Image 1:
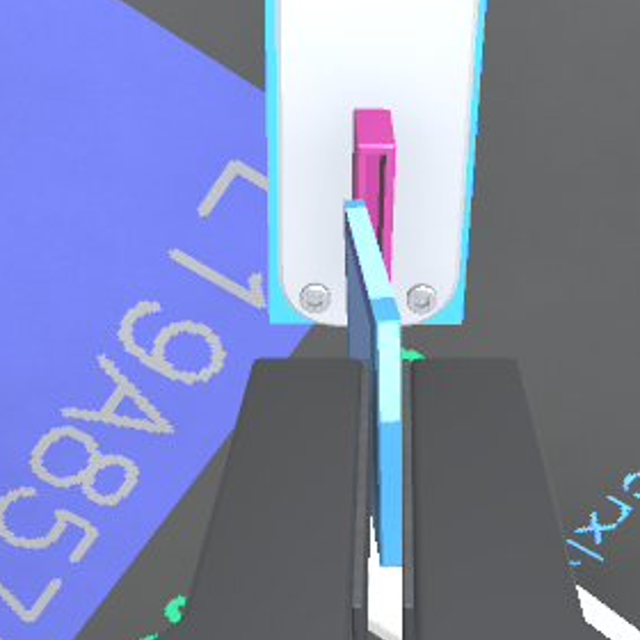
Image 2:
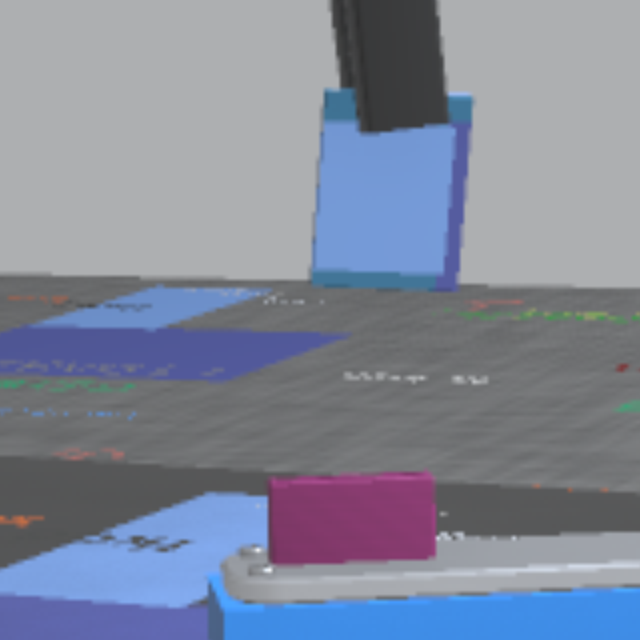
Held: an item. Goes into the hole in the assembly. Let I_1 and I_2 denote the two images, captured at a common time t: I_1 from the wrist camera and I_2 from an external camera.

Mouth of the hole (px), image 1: (373, 240)
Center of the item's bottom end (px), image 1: (356, 304)
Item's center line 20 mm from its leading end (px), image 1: (375, 387)
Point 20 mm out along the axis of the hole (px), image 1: (380, 312)
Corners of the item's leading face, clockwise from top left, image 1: (343, 199), (363, 198), (367, 402), (349, 403)
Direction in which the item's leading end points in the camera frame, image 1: [-0.12, -0.40, 0.91]
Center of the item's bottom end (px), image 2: (383, 288)
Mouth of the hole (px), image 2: (350, 476)
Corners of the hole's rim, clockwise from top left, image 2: (274, 479), (423, 471), (425, 474), (276, 481)
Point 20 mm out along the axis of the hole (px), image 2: (347, 355)
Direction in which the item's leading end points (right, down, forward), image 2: [-0.05, 0.97, 0.25]
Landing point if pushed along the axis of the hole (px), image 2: (387, 471)
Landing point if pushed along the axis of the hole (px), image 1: (349, 194)
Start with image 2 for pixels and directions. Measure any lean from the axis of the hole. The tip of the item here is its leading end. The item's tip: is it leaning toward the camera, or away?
away
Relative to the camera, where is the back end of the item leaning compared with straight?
Toward the camera
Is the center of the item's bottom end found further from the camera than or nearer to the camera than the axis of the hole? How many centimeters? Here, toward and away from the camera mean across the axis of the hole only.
Further, 0.4 cm
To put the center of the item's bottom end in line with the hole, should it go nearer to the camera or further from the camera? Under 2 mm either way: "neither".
Nearer
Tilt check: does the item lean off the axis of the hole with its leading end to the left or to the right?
Left
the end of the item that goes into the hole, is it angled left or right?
left
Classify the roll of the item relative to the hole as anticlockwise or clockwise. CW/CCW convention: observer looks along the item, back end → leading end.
Anticlockwise
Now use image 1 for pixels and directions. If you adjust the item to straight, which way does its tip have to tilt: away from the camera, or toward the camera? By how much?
Toward the camera, 5 degrees
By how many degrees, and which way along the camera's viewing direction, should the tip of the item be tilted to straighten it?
5° toward the camera
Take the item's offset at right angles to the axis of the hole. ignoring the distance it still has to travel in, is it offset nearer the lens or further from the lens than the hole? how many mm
nearer the lens, 7 mm
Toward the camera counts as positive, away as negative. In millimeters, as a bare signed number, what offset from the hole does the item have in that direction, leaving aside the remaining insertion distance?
7
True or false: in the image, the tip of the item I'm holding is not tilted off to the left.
False
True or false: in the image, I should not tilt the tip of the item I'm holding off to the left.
True
